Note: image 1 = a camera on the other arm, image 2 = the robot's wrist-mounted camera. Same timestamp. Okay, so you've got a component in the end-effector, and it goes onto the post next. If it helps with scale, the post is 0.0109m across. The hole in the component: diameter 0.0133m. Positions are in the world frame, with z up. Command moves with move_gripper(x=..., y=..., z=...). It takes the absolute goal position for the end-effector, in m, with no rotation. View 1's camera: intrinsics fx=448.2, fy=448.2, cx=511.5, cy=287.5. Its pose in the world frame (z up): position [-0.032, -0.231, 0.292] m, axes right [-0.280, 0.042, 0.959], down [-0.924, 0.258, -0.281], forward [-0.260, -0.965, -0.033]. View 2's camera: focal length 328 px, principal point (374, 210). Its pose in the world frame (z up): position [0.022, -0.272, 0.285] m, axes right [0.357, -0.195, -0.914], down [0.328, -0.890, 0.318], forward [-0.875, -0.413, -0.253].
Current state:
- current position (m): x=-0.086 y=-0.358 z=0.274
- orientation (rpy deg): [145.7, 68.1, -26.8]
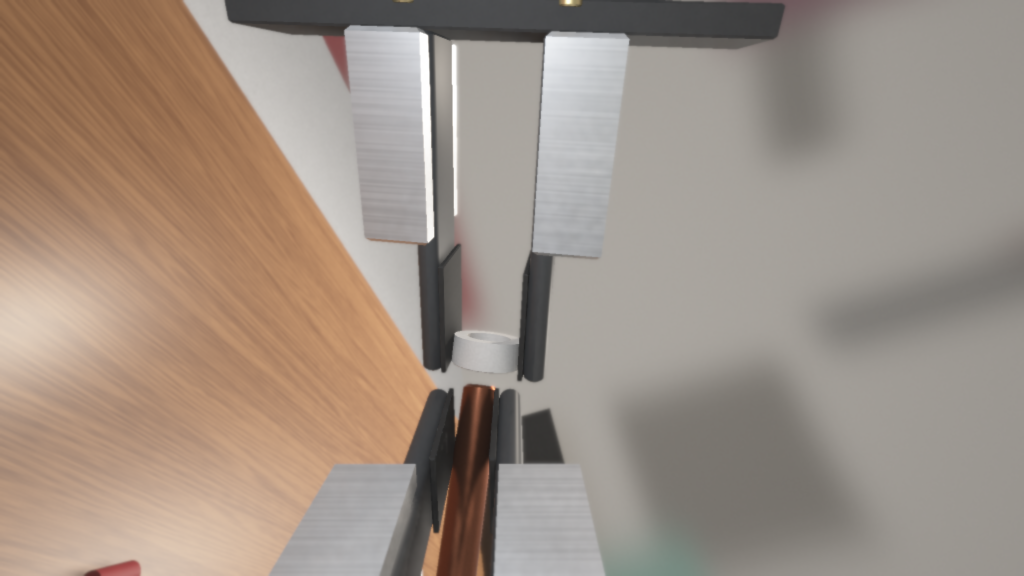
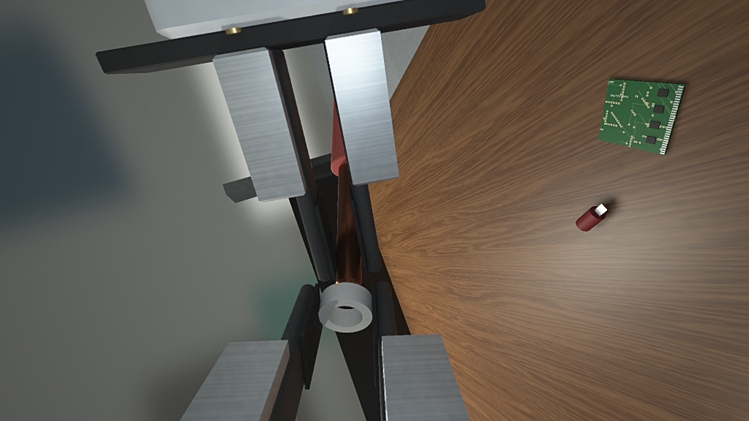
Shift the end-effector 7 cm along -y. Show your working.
Now at x=-0.086 y=-0.358 z=0.274
Move by x=0.000 y=-0.070 z=0.000
x: -0.086 + 0.000 = -0.086
y: -0.358 - 0.070 = -0.428
z: 0.274 + 0.000 = 0.274
Answer: move_gripper(x=-0.086, y=-0.428, z=0.274)
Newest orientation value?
[145.7, 68.1, -26.8]
